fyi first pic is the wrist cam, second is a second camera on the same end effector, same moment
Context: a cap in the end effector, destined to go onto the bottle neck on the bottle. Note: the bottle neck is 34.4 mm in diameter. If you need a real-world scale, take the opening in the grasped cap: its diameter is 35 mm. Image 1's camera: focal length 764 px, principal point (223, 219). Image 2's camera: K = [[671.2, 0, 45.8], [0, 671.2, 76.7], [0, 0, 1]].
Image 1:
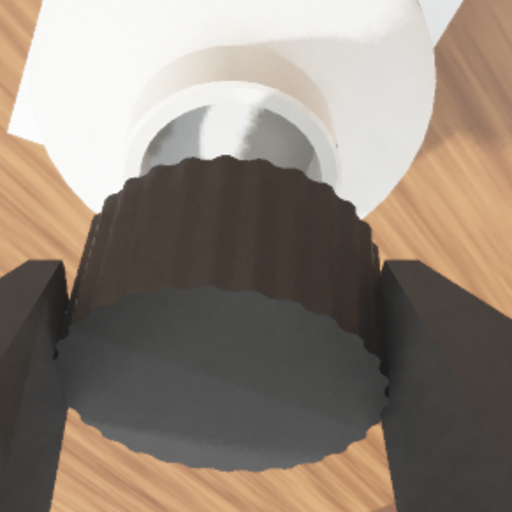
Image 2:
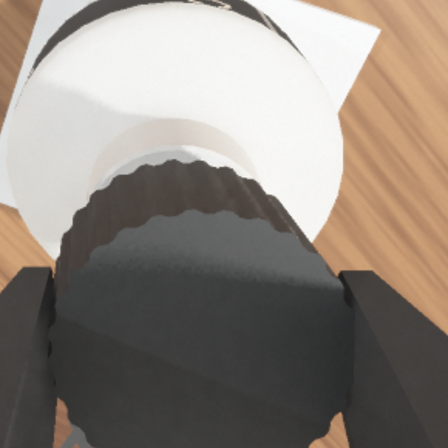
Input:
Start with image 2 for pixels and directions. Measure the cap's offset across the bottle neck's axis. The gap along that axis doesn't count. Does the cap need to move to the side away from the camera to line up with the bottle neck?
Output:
Yes
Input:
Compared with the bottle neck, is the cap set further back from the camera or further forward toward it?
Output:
Further forward
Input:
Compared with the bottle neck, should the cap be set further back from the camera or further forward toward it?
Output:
Further back
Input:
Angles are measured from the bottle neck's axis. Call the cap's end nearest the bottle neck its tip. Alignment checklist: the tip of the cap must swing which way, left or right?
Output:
right
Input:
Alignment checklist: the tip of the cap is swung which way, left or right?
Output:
left
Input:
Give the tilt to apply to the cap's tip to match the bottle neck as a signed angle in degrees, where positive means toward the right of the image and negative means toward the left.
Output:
+5°
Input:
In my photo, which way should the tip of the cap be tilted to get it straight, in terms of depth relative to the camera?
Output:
Toward the camera
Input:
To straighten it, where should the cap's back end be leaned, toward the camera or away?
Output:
It should be leaned away from the camera.
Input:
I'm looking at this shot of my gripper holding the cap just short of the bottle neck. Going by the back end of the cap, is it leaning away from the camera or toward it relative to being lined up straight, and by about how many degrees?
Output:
Toward the camera, 8°
